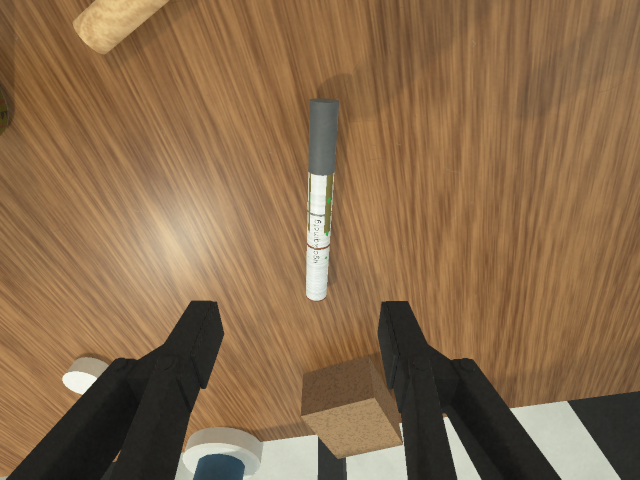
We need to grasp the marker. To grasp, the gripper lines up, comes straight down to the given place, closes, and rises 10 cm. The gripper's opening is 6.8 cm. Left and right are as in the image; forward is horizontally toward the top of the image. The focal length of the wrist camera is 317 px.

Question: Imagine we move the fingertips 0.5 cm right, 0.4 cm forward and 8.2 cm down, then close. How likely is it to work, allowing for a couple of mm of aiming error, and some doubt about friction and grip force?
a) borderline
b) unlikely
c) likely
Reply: b

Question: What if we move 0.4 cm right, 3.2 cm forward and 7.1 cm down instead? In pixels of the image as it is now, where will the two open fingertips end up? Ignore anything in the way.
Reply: (252, 185) and (371, 185)

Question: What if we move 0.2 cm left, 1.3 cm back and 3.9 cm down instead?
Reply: (240, 283) and (362, 283)
